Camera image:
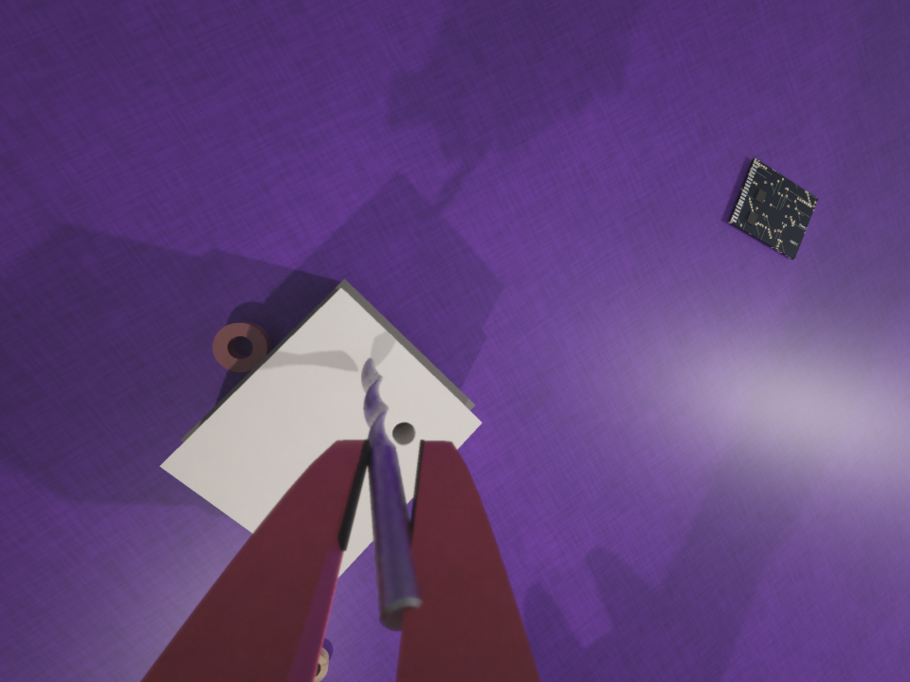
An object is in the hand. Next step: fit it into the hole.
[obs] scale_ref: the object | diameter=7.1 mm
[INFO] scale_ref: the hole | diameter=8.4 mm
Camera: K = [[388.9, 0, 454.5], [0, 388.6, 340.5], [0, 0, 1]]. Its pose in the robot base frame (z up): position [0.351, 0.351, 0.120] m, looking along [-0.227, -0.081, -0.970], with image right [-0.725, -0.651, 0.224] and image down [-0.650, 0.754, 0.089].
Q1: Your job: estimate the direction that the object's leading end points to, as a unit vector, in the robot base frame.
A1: [0.24, -0.21, -0.95]

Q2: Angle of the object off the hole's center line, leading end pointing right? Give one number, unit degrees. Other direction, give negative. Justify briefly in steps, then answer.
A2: Leading end at [370, 366]
50 mm back along its center line: [383, 466]
If it were straight, that would be at [374, 402]
The difference has a component of 8.9 px right
At about 4.62 px/mm, that's 8.9 / 4.62 = 1.9 mm
Its rear end leans asin(1.9 / 50) = 2° that way, so its leading end points left
=> -2

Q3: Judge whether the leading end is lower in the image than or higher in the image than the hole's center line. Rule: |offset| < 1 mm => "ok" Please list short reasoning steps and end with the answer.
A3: Leading end at [370, 366], hole at [403, 433]
Gap along the axis ≈ 3.6 mm
Pushed straight in, it lands at [370, 365]
Its miss has a component of 70.1 px up in the image
Scale that way ≈ 2.76 px/mm
Offset = 70.1 / 2.76 = 25.4 mm
=> Higher

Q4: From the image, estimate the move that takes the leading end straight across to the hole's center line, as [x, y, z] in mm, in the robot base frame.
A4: [-25.3, 11.4, 0.0]

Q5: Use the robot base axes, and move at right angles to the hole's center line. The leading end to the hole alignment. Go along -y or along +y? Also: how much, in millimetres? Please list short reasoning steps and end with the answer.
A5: Move right ≈ 11.2 mm, along [-0.74, -0.67, 0.00]
Move down in the image ≈ 25.4 mm, along [-0.67, 0.74, 0.00]
y: 11.2 × -0.67 + 25.4 × 0.74 = 11.3 mm
=> +y, 11.3 mm

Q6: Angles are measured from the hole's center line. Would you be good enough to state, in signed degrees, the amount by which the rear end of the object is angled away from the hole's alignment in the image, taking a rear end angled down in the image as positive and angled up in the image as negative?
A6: +18°

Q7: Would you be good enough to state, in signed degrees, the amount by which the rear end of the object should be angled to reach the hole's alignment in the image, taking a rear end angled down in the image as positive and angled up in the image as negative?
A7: -18°

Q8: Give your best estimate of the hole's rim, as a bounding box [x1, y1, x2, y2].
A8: [392, 422, 415, 444]

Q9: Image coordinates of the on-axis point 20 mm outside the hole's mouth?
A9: [409, 454]

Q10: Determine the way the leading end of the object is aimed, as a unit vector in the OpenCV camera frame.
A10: [-0.25, -0.39, 0.88]
